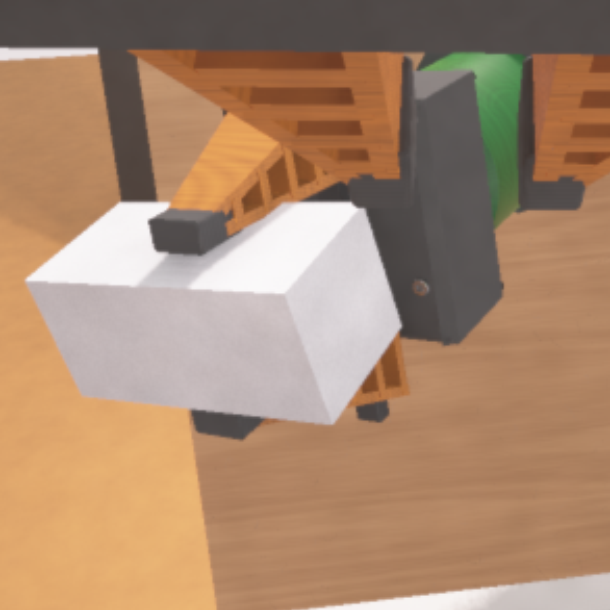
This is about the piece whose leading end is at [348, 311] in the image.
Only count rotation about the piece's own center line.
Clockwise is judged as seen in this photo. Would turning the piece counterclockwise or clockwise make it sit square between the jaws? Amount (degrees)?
11° clockwise

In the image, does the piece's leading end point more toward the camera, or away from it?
toward

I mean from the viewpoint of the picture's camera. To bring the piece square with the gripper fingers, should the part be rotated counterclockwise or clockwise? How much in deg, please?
11° clockwise
